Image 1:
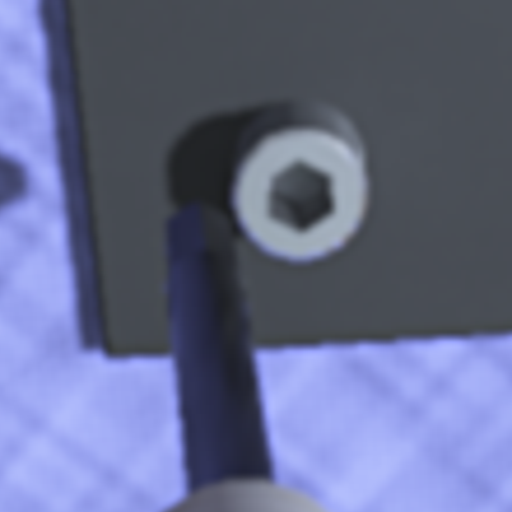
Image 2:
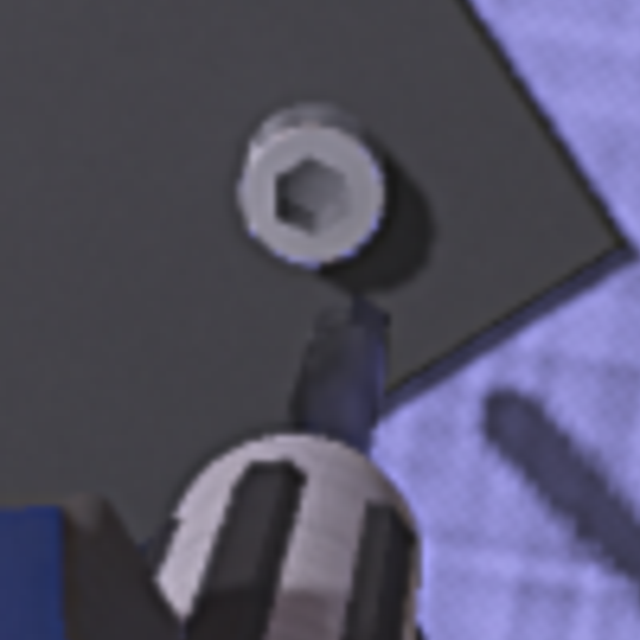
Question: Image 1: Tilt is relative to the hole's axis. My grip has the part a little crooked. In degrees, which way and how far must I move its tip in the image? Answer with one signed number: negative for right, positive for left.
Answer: -4.1°
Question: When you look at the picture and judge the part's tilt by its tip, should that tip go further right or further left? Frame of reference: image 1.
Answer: The tip should go further right.
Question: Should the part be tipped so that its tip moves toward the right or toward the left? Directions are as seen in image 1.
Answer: Its tip should move toward the right.
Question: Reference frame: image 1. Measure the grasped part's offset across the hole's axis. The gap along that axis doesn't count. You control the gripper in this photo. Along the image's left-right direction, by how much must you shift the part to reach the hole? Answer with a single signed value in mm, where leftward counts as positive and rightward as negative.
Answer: -7.7 mm
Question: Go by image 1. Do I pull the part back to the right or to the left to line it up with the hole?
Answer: right
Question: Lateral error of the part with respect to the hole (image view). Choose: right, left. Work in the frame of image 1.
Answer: Left
